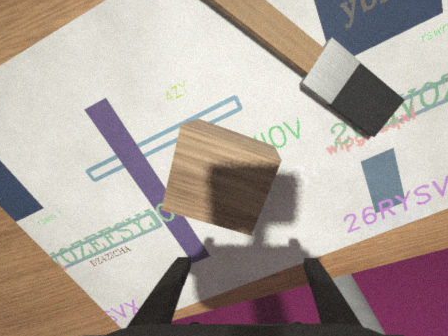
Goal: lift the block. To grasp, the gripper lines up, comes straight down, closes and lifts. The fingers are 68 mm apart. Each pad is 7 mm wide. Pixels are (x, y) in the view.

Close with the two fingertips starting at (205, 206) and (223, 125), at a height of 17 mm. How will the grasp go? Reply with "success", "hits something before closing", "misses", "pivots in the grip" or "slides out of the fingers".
success
